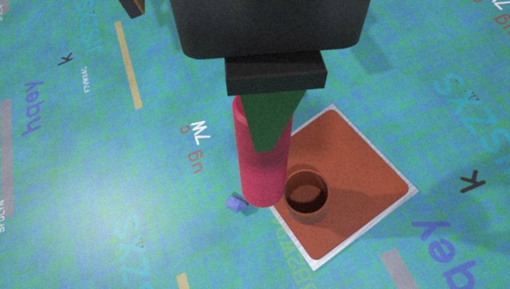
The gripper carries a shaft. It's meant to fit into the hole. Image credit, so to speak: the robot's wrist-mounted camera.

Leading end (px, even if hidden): (262, 189)
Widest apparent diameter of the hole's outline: 44 px
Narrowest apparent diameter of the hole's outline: 42 px
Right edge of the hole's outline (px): (328, 190)
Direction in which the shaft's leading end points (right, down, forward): [0.02, 0.59, 0.81]
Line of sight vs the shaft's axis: 28 degrees
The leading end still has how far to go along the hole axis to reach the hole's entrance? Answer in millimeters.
Unclear when looking along the axis: roughly 5 to 29 mm. A look from the side would settle it.
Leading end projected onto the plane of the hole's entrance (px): (266, 195)
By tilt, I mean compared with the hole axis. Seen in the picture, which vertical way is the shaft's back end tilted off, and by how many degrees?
Up, 13°
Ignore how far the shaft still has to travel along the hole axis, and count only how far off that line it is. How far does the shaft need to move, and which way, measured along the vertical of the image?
1.2 mm toward the top
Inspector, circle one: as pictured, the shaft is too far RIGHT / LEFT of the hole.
Left
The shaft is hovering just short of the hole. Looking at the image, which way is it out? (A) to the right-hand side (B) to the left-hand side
B
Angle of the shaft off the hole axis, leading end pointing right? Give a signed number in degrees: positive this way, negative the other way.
-10
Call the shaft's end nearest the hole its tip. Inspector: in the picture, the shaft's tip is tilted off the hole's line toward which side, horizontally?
Left
